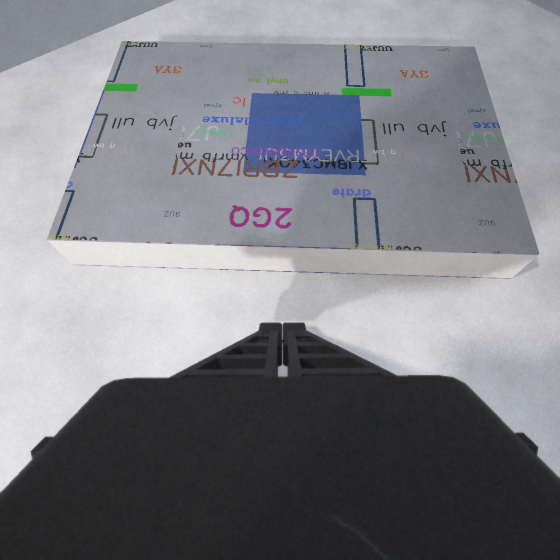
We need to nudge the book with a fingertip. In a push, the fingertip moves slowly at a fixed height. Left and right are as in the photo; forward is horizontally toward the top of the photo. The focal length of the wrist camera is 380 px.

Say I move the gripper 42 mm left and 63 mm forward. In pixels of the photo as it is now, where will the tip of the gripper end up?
(199, 212)

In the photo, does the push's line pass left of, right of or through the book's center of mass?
Left of it

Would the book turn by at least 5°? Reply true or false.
true

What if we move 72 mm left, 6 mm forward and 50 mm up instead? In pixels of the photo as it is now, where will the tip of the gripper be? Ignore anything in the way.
(58, 262)
